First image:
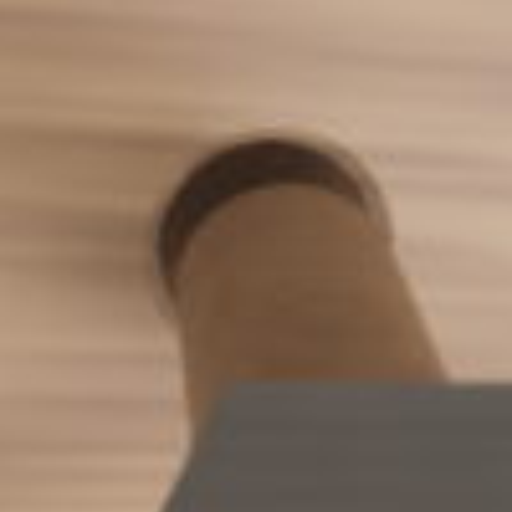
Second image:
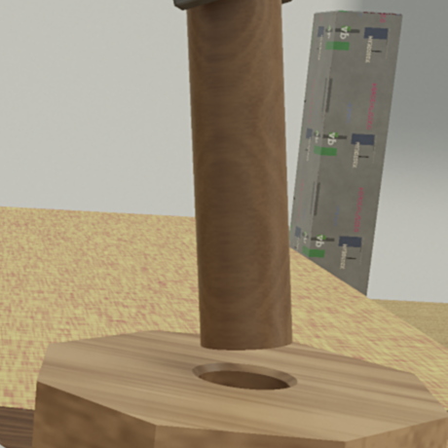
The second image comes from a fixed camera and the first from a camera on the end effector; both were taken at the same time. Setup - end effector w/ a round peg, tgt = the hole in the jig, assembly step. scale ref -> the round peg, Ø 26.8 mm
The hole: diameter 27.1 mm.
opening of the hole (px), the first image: [270, 250]
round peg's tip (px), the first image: [289, 294]
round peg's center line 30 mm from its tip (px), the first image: [311, 376]
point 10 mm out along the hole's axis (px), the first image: [289, 276]
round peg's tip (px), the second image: [246, 343]
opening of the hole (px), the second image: [244, 375]
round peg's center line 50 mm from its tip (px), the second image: [239, 173]
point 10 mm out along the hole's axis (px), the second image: [247, 343]
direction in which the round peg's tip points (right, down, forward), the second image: [0.07, 0.99, 0.13]
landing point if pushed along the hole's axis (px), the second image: [242, 377]
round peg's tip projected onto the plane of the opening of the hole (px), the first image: [269, 267]

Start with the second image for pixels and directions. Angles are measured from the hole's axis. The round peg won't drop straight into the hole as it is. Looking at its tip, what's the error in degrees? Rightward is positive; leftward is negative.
+8°

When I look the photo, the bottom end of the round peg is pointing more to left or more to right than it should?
right

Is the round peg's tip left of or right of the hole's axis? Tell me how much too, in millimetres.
0 mm

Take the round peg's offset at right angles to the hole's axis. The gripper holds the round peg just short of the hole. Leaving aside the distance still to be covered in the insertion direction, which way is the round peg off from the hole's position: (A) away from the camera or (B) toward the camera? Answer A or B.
B

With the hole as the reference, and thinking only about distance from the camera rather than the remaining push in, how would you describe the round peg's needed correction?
Further from the camera

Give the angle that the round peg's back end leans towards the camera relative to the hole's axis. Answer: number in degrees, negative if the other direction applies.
-4

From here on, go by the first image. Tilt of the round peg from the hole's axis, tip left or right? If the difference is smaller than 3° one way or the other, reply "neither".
right

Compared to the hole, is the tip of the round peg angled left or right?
Right.

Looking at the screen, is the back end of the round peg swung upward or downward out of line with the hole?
upward

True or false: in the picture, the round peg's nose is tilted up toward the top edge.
False
